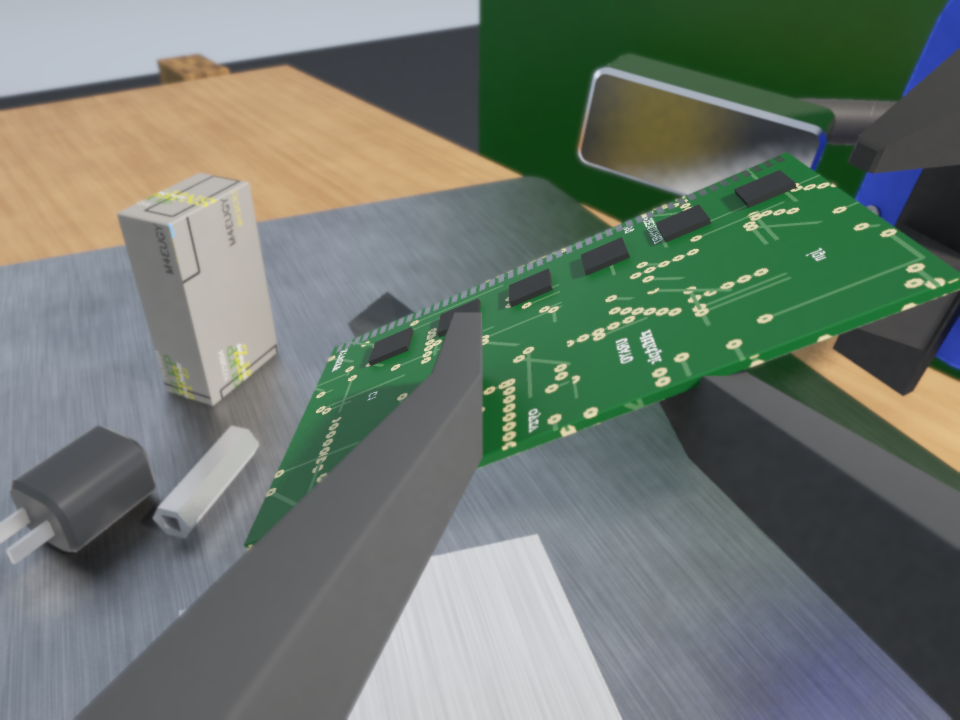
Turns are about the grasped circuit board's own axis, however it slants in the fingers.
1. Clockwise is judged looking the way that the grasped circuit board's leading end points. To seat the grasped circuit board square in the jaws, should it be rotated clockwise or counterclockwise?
clockwise

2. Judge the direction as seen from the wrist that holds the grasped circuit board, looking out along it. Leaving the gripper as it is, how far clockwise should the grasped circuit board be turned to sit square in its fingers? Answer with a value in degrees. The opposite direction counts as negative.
25
